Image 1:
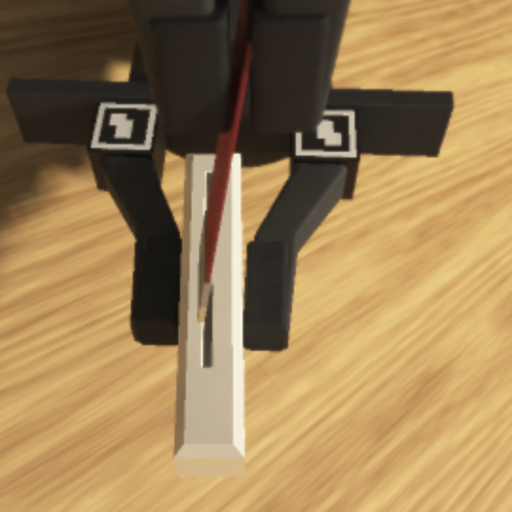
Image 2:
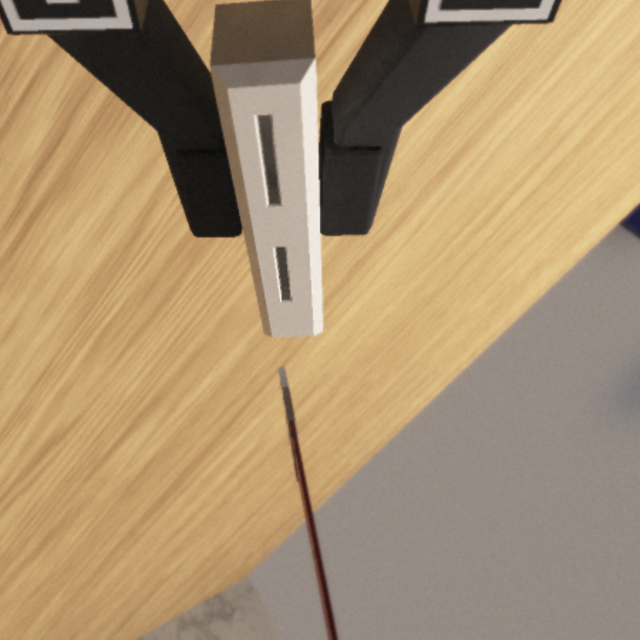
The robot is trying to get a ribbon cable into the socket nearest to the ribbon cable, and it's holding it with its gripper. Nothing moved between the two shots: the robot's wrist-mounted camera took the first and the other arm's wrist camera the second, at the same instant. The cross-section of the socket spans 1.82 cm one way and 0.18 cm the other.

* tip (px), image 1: [201, 284]
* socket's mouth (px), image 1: [207, 323]
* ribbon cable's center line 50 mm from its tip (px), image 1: [242, 43]
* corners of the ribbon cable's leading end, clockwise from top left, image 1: [198, 248], [204, 249], [204, 322], [197, 322]
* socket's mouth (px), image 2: [283, 276]
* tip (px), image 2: [286, 400]
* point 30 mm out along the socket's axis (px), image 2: [286, 435]
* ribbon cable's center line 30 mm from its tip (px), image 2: [323, 591]
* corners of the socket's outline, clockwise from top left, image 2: [274, 248], [284, 247], [290, 301], [281, 301]
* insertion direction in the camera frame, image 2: [0.00, -0.81, 0.58]
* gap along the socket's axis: 0.0231 m
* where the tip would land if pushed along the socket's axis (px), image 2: [283, 284]
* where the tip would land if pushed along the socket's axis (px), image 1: [207, 336]

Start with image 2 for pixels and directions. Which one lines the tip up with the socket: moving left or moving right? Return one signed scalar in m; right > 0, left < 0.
-0.0001

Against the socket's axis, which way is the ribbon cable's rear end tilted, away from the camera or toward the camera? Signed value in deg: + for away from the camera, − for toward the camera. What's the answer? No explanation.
-15

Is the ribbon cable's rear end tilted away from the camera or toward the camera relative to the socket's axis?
toward

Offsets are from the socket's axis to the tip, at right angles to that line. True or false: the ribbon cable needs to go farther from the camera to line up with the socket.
False

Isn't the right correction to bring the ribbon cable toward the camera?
Yes

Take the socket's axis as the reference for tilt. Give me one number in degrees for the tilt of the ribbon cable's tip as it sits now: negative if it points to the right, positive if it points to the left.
+8°

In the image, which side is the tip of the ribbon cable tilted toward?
Left
